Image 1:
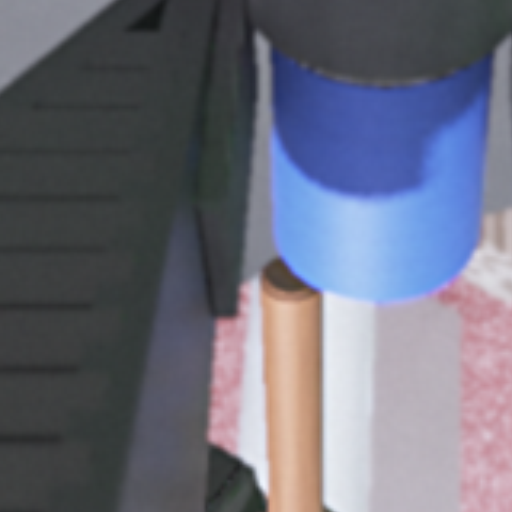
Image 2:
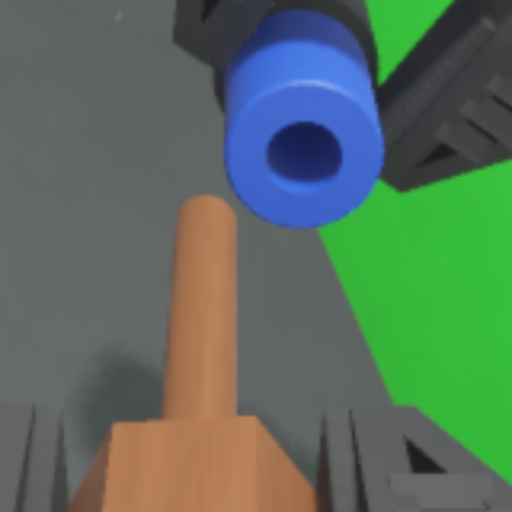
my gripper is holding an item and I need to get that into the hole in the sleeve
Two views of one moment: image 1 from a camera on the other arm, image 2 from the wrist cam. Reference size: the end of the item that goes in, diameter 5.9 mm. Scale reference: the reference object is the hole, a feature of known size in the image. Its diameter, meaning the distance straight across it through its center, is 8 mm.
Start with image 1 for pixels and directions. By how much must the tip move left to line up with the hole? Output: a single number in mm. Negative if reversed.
-7.3
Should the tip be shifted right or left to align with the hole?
Right
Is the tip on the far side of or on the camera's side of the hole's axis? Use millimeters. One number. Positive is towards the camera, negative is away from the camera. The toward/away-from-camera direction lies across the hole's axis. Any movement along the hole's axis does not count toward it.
-6.7
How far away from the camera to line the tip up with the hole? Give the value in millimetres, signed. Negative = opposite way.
-6.7
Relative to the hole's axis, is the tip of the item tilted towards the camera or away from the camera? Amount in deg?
0°
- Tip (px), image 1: (291, 273)
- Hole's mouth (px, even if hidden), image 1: (377, 228)
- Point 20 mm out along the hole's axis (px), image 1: (373, 390)
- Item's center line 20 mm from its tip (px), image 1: (294, 416)
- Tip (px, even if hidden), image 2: (206, 220)
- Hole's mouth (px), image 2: (303, 158)
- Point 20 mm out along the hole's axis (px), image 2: (312, 249)
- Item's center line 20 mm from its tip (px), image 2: (201, 326)
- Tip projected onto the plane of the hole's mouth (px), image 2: (208, 167)
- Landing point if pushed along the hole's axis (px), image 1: (289, 172)
